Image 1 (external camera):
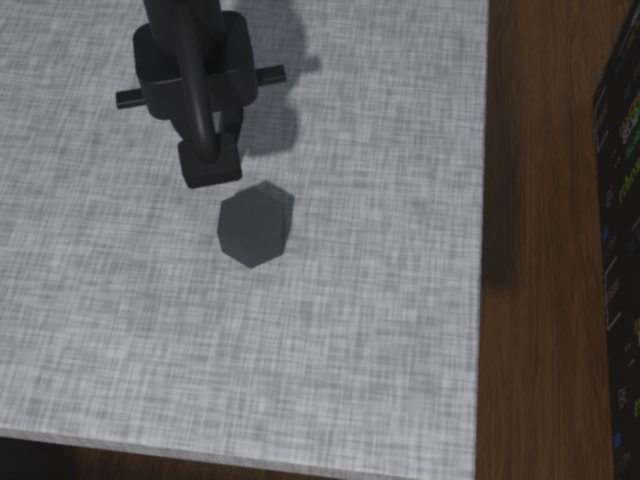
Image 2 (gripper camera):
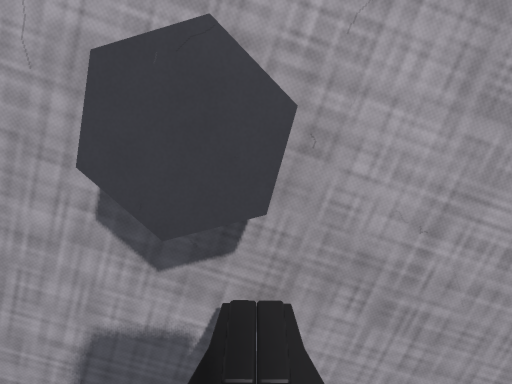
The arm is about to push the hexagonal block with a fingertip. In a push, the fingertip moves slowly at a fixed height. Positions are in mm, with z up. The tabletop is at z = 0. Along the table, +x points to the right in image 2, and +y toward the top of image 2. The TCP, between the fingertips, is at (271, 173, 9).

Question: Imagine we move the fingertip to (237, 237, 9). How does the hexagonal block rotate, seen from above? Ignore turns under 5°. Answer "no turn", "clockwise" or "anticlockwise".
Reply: clockwise

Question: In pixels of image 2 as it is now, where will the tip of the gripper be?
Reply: (134, 123)

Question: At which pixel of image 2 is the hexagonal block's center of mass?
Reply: (194, 129)
